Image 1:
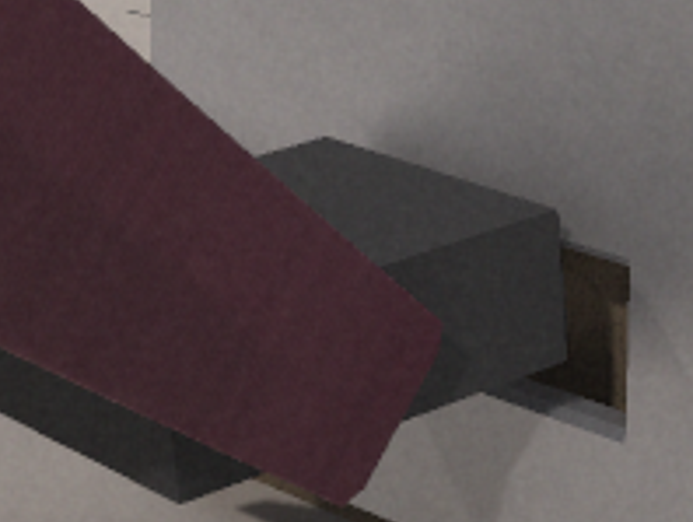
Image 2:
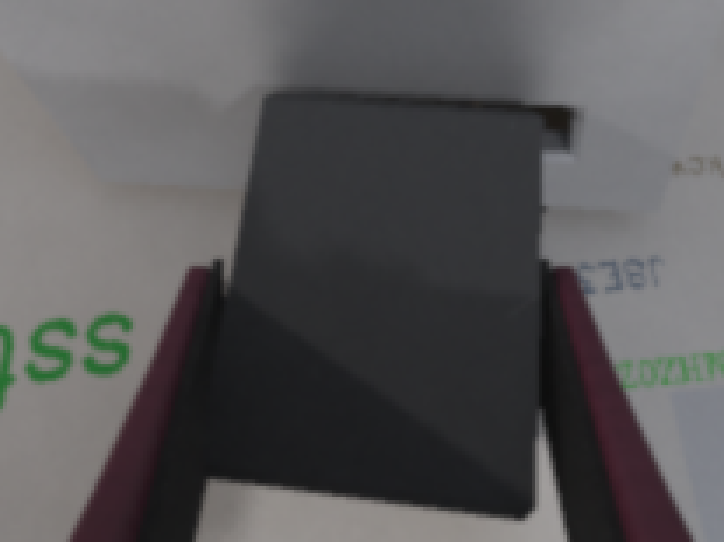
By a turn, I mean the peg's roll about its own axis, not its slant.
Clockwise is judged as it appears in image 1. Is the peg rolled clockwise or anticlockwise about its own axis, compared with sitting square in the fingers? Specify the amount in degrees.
Anticlockwise, 5 degrees
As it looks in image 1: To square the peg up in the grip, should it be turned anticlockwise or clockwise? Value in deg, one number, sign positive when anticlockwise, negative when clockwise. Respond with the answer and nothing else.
-5
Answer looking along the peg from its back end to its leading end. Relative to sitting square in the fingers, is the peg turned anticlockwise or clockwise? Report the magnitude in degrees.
Anticlockwise, 5 degrees
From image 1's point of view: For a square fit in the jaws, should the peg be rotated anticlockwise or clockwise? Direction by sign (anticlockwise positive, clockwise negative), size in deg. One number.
-5
